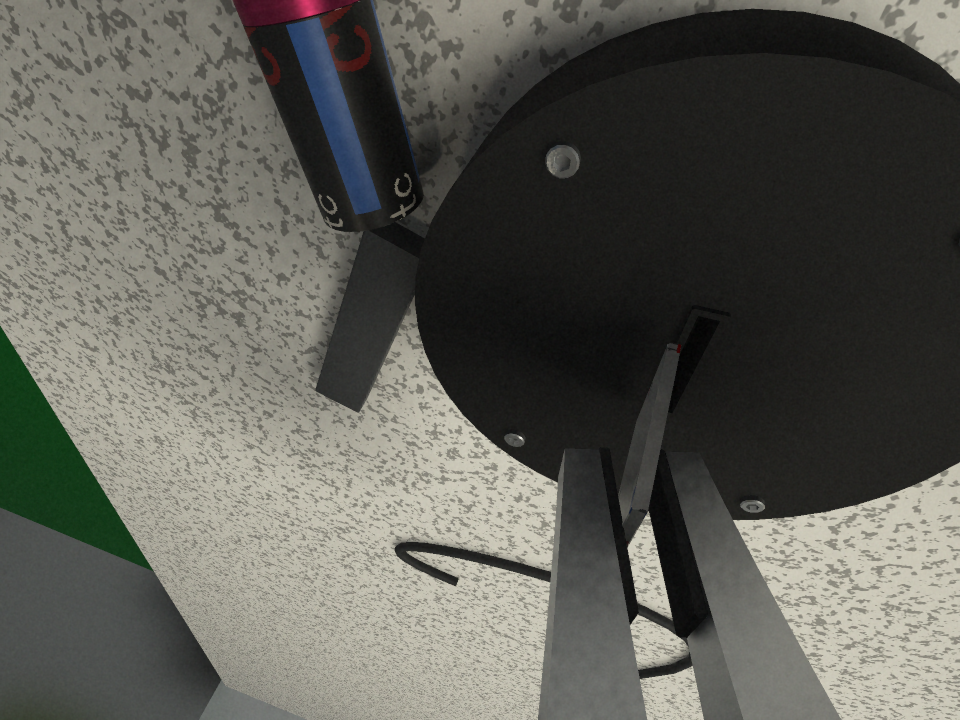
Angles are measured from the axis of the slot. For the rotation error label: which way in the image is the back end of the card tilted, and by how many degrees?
Left, 6°
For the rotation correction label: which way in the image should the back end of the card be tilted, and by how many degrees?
Right, 6°
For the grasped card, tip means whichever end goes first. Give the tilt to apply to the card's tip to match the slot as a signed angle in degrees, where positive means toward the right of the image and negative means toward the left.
-6°
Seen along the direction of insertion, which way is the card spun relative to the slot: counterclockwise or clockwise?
It's spun counterclockwise.
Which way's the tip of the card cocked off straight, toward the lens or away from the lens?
Toward
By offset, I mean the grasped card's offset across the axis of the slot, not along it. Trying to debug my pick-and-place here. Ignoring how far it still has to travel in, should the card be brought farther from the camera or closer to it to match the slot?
Closer
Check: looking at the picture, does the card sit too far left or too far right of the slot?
Too far left
